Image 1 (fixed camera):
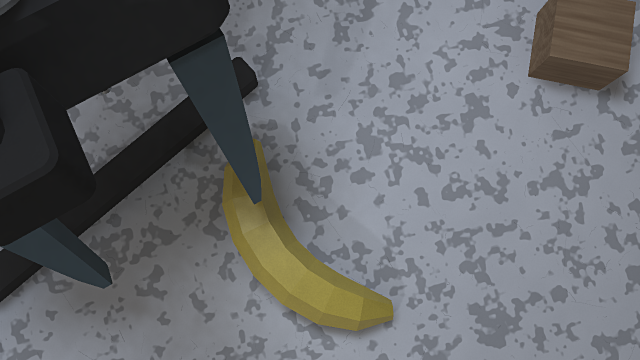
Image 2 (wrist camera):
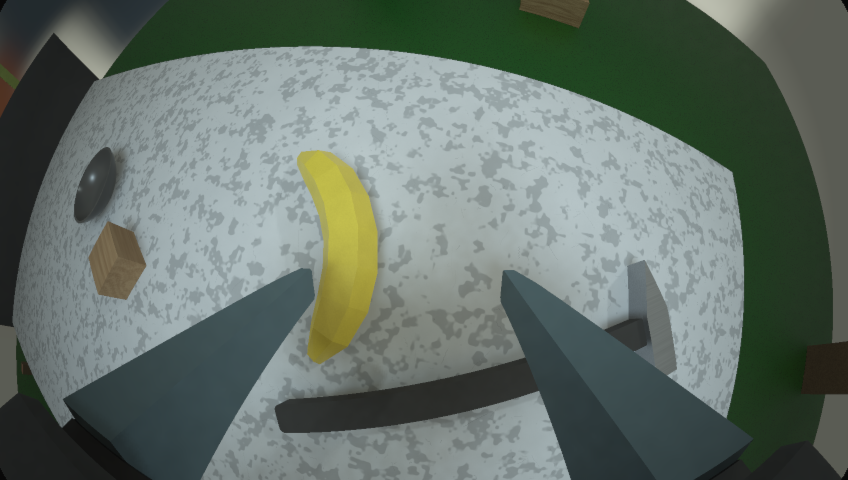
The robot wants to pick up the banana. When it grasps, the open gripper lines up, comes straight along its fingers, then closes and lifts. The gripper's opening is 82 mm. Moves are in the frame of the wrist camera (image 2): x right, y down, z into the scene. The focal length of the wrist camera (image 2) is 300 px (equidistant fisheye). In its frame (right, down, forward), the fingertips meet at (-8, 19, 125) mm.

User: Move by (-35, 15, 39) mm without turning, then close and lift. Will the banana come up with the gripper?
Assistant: Yes.

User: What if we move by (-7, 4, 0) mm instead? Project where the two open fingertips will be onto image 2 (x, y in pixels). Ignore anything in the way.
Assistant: (298, 291) and (484, 295)

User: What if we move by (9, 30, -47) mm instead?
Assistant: (296, 396) and (560, 397)
